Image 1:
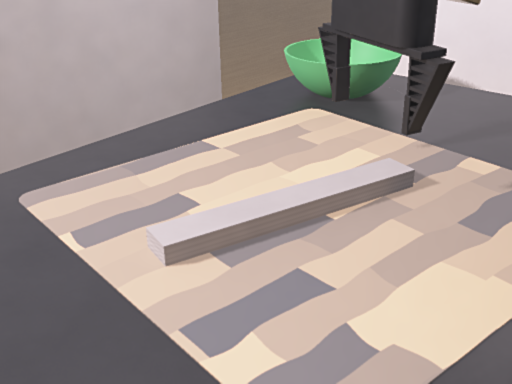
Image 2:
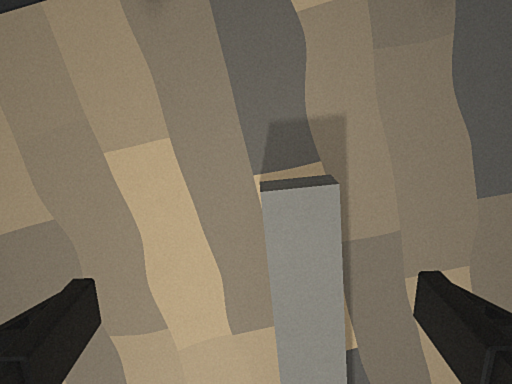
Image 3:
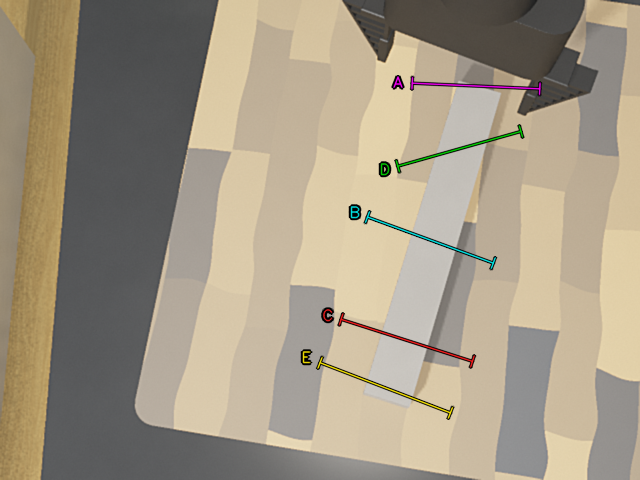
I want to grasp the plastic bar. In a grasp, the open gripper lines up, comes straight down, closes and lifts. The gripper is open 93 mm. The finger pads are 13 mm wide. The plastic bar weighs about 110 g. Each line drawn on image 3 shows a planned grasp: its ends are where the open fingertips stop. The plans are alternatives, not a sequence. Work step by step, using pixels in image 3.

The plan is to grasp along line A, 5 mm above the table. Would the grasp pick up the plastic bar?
Open fingertips: (412, 83) and (539, 88)
Way in: clear.
The fingers overlap it by 11 mm from their tips.
They meet a corner or a slope.
That's too steep for friction to hold.
Answer: No.

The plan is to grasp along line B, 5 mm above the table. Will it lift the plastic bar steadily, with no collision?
Open fingertips: (367, 217) and (493, 263)
Way in: clear.
The fingers overlap it by 11 mm from their tips.
Width at the pads: 31 mm
Once gripped, the pads press on it head-on.
Weight: about 110 g
Center of mass: (433, 239), 1 mm horizontally from the middle of where it's gripped
The pads can hold that.
Answer: Yes
